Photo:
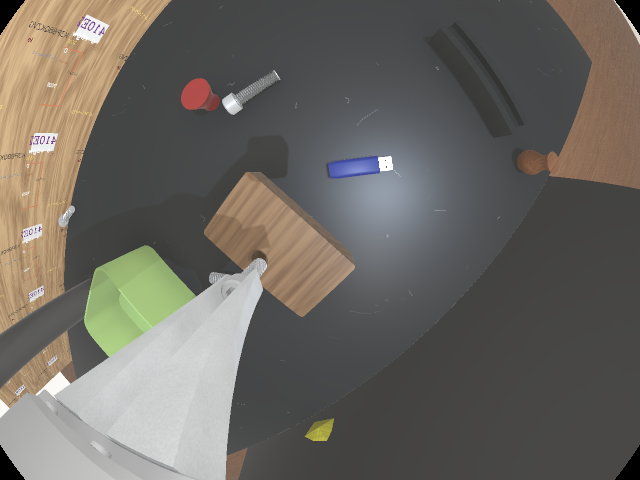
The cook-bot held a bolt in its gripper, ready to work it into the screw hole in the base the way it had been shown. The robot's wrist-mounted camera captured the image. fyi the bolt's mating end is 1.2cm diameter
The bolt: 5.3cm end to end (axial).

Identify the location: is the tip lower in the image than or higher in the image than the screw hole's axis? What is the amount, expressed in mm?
1.6 mm lower
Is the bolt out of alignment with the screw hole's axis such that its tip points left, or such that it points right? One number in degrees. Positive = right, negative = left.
0
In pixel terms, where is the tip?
(259, 264)
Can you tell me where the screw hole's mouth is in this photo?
(257, 259)
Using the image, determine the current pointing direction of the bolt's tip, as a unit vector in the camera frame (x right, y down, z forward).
[0.06, -0.24, 0.97]
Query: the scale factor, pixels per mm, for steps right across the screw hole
1.1
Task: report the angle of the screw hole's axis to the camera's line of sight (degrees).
27
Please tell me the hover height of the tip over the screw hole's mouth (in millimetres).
8.2
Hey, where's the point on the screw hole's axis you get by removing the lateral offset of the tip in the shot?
(254, 262)
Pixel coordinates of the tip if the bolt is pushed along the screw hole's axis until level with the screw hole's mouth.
(262, 261)
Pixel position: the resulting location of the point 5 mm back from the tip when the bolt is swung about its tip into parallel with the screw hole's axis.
(258, 267)
